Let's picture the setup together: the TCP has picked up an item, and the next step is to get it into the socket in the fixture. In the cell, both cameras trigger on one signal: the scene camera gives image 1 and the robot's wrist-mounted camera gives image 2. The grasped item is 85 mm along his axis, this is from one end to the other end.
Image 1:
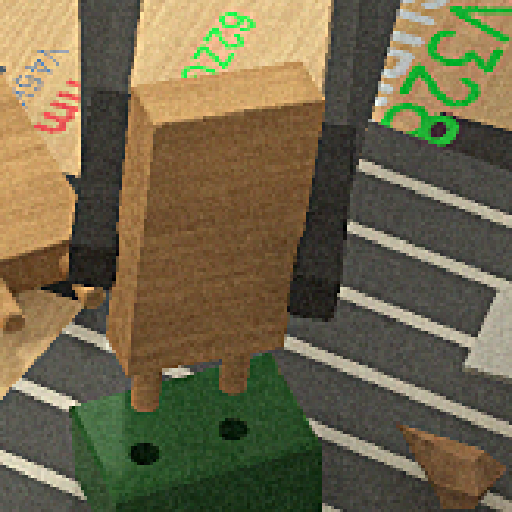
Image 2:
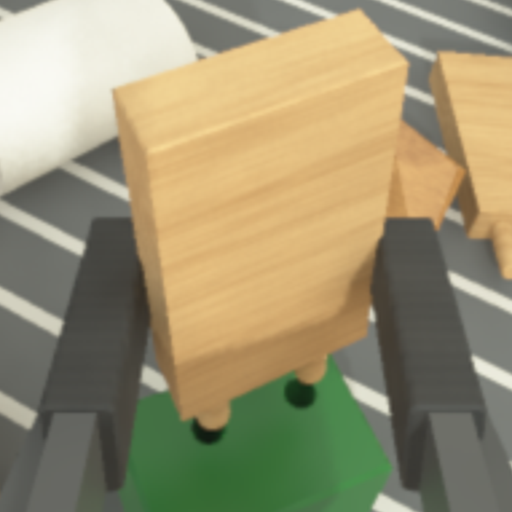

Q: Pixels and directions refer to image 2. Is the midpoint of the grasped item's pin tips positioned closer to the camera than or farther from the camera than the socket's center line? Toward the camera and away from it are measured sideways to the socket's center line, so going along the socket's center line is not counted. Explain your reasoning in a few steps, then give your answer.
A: Image 2: bottom at [262, 391], socket at [255, 409]
Image 1: bottom at [188, 395], socket at [189, 441]
Let g be the gap along the axis, d the offset away from image 2's camera, and s the offset to the right in image 2
s ≈ 0.5 mm
In image 2 it looks 3.5 mm out along the axis: 0.47 g + 0.88 d = 3.5
In image 1 it looks 10.1 mm out along the axis: 0.69 g - 0.67 d + 0.25 s = 10.1
Solving: g = 12.1 mm, d = -2.5 mm
=> Closer

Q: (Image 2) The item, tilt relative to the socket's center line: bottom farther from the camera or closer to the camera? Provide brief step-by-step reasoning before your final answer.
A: Bottom at [262, 391]
50 mm back along its center line: [262, 237]
If it were straight, that would be at [303, 234]
The difference has a component of 12.2 px closer to the camera
At about 5.05 px/mm, that's 12.2 / 5.05 = 2.4 mm
Its upper end leans asin(2.4 / 50) = 3° that way, so its bottom points farther from the camera
=> Farther

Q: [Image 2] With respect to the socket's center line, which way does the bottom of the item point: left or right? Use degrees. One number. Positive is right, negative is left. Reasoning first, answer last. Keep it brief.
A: Bottom at [262, 391]
50 mm back along its center line: [262, 237]
If it were straight, that would be at [303, 234]
The difference has a component of 39.3 px left
At about 6.37 px/mm, that's 39.3 / 6.37 = 6.2 mm
Its upper end leans asin(6.2 / 50) = 7° that way, so its bottom points right
=> 7

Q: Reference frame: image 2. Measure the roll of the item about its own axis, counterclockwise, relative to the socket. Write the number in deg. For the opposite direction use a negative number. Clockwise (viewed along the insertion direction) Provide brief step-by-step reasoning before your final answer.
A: Across its bottom, its midline runs from [199, 421] to [322, 363]
Matched to the socket, that would run from [198, 419] to [323, 365]
So it's rolled about 1° counterclockwise
=> 1

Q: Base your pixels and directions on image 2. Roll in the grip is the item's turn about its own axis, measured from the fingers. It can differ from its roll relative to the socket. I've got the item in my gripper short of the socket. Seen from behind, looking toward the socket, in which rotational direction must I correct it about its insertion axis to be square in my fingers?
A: Clockwise

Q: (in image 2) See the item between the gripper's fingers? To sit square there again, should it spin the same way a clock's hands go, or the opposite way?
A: It should spin the same way as a clock's hands, by 26°.

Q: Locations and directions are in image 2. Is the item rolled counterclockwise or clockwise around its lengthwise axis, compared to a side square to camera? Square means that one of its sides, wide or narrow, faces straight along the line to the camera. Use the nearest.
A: Counterclockwise
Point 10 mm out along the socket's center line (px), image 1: [187, 409]
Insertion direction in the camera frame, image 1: [-0.04, 0.62, 0.78]
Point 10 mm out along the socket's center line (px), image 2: [261, 385]
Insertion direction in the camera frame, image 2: [-0.13, 0.73, 0.67]
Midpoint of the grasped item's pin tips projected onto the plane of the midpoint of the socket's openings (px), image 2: [254, 420]
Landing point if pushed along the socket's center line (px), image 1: [190, 433]
